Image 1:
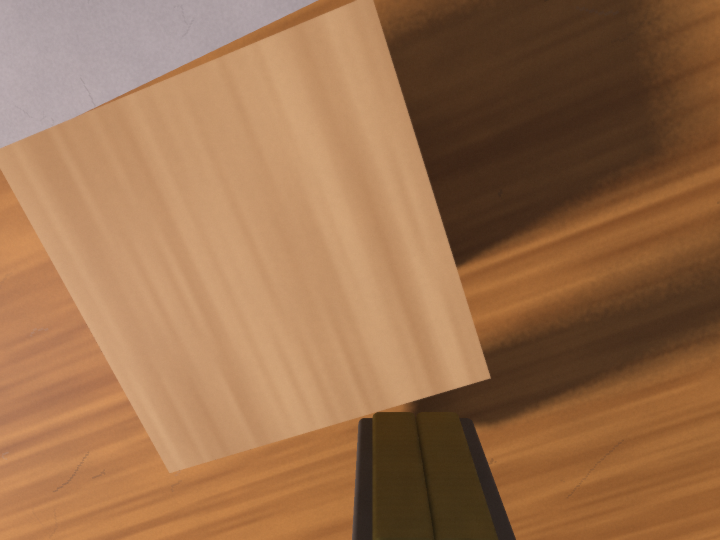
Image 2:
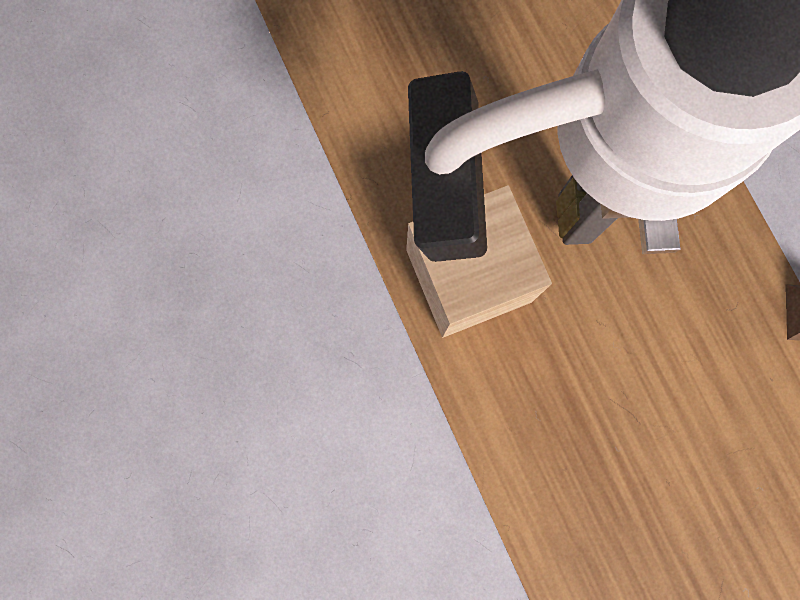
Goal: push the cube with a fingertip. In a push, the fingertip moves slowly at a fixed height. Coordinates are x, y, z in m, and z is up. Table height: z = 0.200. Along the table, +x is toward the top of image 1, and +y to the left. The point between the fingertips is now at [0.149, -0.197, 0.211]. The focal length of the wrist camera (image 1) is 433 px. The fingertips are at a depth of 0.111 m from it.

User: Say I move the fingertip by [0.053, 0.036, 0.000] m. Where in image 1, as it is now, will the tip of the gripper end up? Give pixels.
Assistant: [261, 239]

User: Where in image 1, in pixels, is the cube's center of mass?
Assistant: [289, 235]

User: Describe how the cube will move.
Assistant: It slides, and turns clockwise by about 25° (seen from above).
